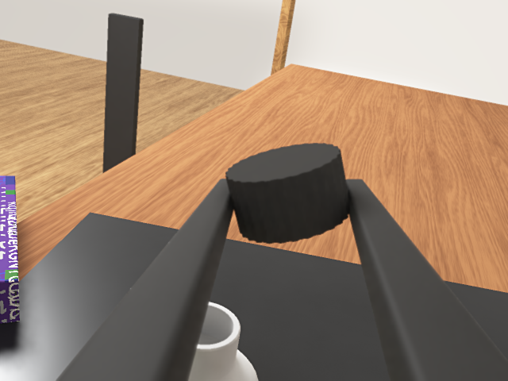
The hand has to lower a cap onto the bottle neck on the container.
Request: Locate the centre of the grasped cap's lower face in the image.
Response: (294, 218)

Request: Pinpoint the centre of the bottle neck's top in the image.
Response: (202, 323)

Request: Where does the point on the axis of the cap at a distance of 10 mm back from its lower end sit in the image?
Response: (286, 183)

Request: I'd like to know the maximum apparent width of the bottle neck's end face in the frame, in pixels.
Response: 75

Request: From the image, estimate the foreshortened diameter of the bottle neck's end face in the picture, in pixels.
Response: 47

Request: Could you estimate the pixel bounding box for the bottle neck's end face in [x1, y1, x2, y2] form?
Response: [164, 300, 238, 348]

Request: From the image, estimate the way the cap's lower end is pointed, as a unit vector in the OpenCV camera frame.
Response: [0.22, 0.93, 0.30]

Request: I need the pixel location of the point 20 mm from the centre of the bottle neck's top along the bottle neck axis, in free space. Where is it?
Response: (209, 266)

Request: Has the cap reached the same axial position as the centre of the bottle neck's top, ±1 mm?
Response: no

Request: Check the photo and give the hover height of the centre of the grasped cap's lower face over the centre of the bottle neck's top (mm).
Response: 40.7

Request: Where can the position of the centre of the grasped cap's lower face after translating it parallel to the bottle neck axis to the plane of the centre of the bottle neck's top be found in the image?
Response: (270, 339)

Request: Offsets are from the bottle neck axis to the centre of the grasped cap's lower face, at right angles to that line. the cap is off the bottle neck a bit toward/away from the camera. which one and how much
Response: toward, 2.3 mm

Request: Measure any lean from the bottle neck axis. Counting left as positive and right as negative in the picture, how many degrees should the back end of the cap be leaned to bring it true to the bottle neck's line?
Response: -21°

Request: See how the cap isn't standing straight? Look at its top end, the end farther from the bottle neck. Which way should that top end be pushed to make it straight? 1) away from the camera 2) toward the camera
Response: 2

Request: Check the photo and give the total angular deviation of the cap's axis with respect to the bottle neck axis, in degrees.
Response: 22
